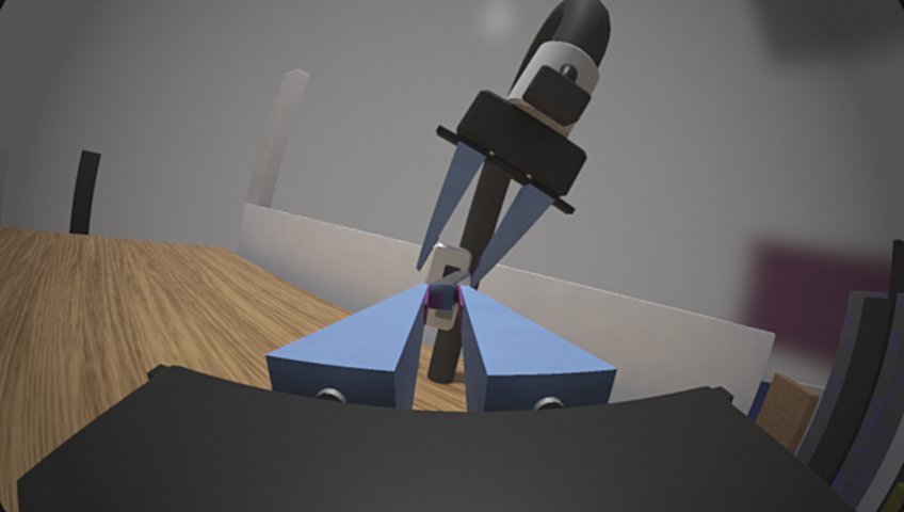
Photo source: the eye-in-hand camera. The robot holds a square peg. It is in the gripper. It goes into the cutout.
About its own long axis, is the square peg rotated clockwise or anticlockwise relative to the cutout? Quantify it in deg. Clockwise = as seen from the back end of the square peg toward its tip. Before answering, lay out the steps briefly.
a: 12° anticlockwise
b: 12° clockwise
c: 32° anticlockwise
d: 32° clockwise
Across its tip, its midline runs from (461, 288) to (462, 271)
Matched to the cutout, that would run from (460, 287) to (464, 272)
So it's rolled about 12° anticlockwise
Answer: a

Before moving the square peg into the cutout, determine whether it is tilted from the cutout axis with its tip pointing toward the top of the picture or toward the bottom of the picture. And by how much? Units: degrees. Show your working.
Tip at (462, 279)
50 mm back along its center line: (450, 289)
If it were straight, that would be at (466, 292)
The difference has a component of 3.5 px toward the top of the picture
At about 1.88 px/mm, that's 3.5 / 1.88 = 1.9 mm
Its back end leans asin(1.9 / 50) = 2° that way, so its tip points toward the bottom of the picture
Answer: Down, 2°

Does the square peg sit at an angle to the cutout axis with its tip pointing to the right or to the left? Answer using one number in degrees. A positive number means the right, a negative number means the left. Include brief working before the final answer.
Tip at (462, 279)
50 mm back along its center line: (450, 289)
If it were straight, that would be at (466, 292)
The difference has a component of 16.2 px to the left
At about 1.91 px/mm, that's 16.2 / 1.91 = 8.5 mm
Its back end leans asin(8.5 / 50) = 10° that way, so its tip points to the right
Answer: 10

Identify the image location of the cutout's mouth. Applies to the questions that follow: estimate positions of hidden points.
(451, 274)

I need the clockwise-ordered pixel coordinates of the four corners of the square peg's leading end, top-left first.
(454, 271), (470, 272), (470, 288), (453, 287)

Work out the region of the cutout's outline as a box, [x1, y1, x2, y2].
[441, 264, 461, 284]

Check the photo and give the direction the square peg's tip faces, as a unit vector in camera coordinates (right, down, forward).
[0.15, -0.02, 0.99]

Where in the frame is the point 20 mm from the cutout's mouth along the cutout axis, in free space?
(451, 277)

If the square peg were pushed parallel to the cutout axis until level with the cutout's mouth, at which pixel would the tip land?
(460, 275)
